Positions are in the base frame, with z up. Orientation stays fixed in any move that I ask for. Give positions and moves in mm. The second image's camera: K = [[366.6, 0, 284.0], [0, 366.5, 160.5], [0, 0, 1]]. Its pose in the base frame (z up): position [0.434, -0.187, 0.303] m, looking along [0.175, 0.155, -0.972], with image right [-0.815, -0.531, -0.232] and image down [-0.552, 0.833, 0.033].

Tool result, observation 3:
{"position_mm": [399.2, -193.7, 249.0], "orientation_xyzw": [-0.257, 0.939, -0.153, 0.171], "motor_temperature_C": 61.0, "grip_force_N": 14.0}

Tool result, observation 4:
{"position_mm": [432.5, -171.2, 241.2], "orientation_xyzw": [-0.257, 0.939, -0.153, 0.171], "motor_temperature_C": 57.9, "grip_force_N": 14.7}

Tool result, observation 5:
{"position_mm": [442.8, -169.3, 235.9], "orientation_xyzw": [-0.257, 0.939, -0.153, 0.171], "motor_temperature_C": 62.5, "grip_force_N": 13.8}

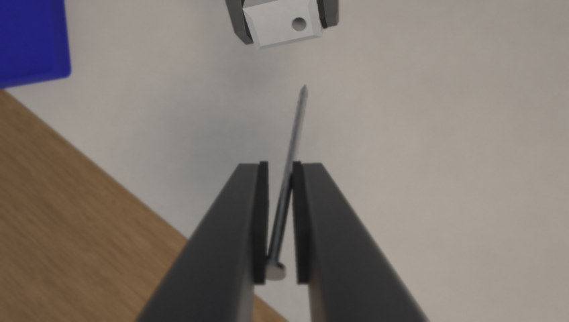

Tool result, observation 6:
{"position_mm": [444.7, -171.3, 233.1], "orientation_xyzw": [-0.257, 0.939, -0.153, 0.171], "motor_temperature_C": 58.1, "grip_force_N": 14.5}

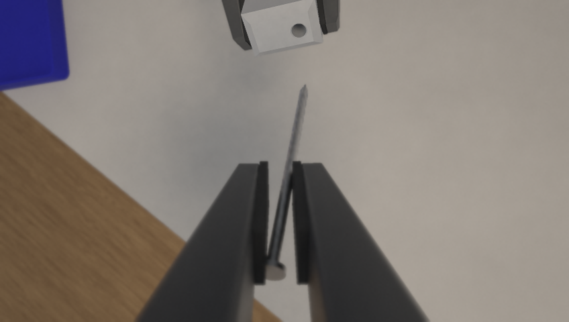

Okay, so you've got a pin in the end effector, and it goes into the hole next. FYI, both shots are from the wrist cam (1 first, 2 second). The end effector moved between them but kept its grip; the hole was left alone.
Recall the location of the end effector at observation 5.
[442.8, -169.3, 235.9]

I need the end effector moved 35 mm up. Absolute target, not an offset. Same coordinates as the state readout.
[444.7, -171.3, 268.1]
